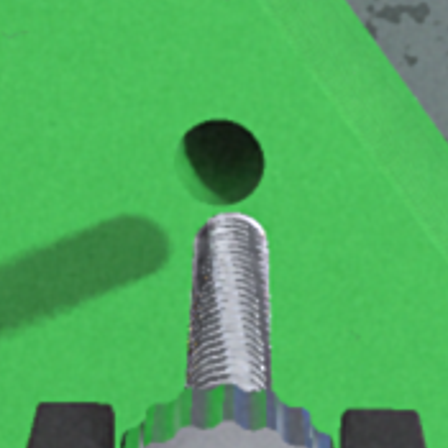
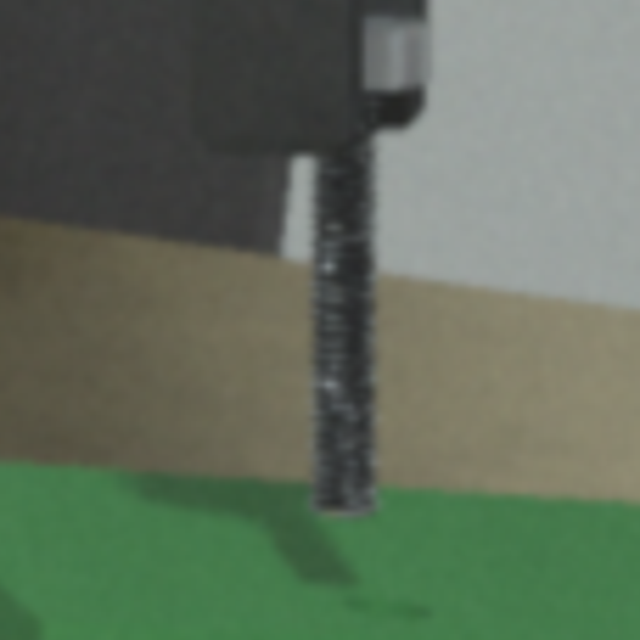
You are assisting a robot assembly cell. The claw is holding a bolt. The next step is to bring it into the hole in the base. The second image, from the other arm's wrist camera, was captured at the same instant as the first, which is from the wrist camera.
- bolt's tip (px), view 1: x=230, y=244
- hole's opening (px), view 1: x=219, y=162
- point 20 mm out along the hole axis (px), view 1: x=194, y=236
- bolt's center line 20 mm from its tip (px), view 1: x=228, y=363
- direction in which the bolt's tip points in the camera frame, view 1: [0.03, -0.35, 0.94]
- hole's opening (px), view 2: x=388, y=608
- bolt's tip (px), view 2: x=344, y=511
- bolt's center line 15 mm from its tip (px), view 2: x=344, y=336
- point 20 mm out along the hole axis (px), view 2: x=418, y=377
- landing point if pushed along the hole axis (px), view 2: x=332, y=602
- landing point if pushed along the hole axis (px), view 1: x=238, y=215
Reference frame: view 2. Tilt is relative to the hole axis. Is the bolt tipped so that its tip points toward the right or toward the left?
Its tip points toward the right.
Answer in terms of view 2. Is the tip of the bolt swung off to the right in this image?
Yes.
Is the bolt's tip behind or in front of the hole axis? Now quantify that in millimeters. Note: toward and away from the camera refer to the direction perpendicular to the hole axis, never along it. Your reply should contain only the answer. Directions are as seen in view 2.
0.5 mm in front
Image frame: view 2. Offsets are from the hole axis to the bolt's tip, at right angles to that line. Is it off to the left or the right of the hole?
left
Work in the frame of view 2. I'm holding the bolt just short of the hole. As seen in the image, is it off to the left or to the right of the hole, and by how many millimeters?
To the left, 4.8 mm
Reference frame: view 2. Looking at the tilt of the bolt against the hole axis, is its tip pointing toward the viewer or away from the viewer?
away
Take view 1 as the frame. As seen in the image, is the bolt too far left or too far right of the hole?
Too far right
